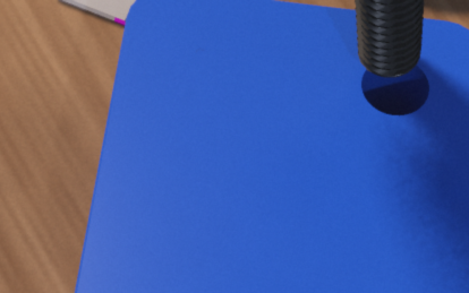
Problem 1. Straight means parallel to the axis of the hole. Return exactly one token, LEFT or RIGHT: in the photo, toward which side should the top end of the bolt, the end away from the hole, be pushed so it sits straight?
RIGHT

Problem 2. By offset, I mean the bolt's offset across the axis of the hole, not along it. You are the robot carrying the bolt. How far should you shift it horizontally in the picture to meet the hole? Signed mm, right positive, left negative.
+2.2 mm

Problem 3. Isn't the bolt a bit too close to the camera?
No

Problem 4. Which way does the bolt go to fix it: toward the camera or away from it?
Toward the camera, 4.0 mm.

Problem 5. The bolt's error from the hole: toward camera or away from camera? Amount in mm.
Away from camera, 4.0 mm.
